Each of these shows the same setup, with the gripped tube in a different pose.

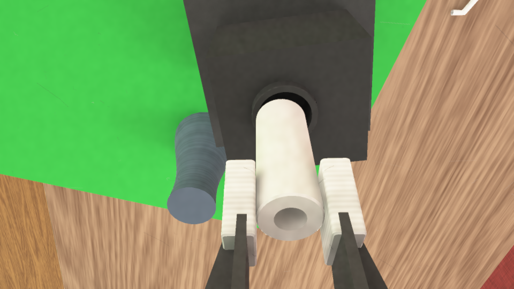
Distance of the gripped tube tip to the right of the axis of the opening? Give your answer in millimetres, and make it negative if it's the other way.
-2
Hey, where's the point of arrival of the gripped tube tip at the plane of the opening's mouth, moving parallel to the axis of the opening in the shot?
(280, 119)
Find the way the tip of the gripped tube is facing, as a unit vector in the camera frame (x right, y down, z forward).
[0.00, -0.59, 0.81]

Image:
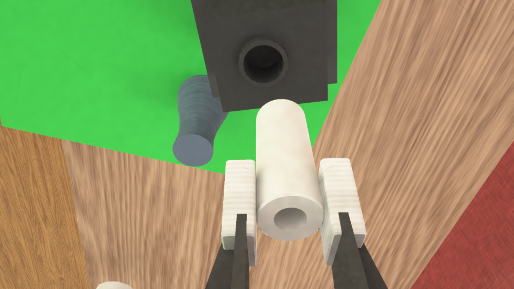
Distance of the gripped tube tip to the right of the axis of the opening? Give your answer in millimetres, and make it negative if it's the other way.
7
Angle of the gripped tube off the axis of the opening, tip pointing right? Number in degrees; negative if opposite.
0
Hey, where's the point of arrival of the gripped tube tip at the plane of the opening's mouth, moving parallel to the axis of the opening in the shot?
(274, 62)
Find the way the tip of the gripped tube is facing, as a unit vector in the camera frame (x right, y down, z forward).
[0.00, -0.59, 0.81]
